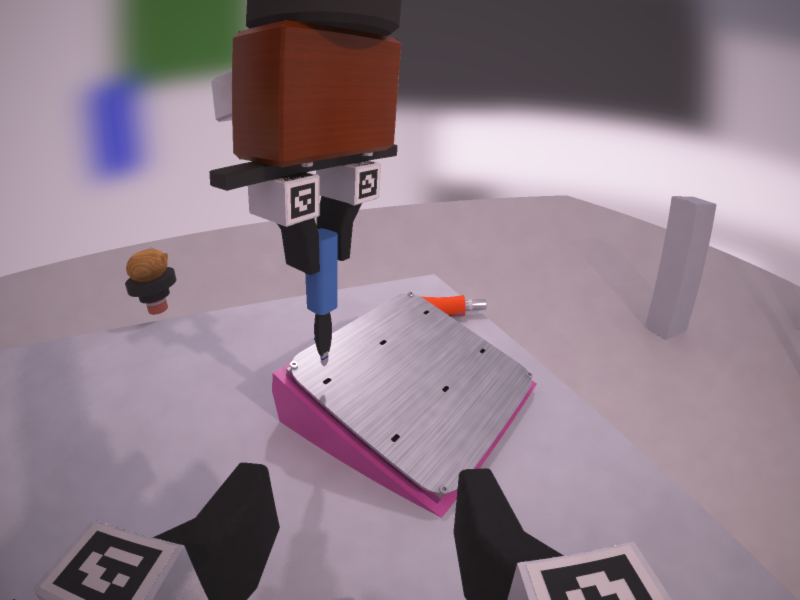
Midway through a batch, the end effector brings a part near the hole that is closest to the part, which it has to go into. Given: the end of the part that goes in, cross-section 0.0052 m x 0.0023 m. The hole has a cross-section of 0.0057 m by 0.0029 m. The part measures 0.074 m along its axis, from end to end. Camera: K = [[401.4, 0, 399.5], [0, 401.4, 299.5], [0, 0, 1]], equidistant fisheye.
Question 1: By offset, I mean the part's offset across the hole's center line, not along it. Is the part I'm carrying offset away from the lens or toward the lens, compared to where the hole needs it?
It's offset away from the lens.
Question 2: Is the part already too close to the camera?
No
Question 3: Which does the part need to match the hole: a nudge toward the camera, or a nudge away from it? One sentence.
It needs a nudge toward the camera.
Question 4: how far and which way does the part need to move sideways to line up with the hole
2.9 mm right
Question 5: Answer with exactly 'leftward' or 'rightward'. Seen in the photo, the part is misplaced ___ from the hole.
leftward
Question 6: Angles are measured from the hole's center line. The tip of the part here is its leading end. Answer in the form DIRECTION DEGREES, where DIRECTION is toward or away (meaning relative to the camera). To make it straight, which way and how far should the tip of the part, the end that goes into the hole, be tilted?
away 7
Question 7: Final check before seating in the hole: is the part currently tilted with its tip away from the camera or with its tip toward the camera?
It is tilted with its tip 7° toward the camera.
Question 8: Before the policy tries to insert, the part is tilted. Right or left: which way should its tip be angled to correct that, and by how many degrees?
Left, 11 degrees
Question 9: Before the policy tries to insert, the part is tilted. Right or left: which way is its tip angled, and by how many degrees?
Right, 11 degrees
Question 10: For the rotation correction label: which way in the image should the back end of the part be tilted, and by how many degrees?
Right, 11°
